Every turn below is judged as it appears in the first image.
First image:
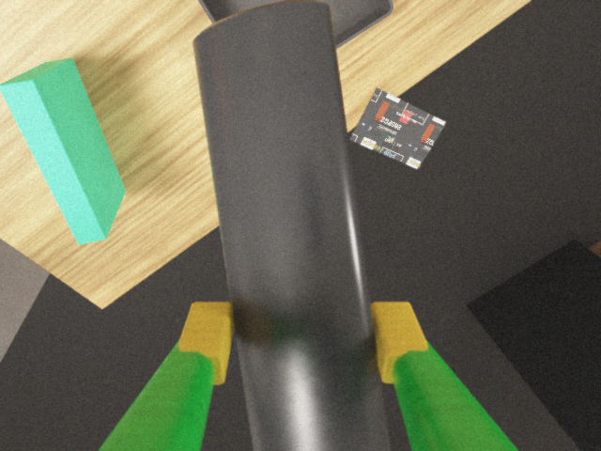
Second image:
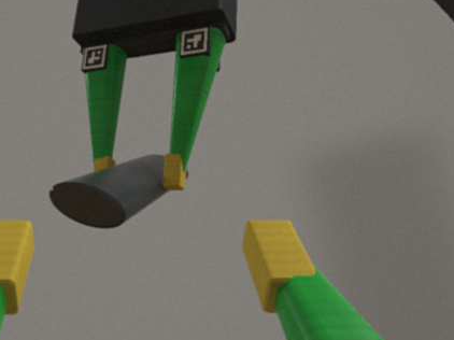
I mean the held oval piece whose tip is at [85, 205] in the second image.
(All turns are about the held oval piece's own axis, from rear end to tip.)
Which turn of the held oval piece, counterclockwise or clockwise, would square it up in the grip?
clockwise

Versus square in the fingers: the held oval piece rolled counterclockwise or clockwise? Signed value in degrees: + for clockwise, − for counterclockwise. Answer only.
-20.5

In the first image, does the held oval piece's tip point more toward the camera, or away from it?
away
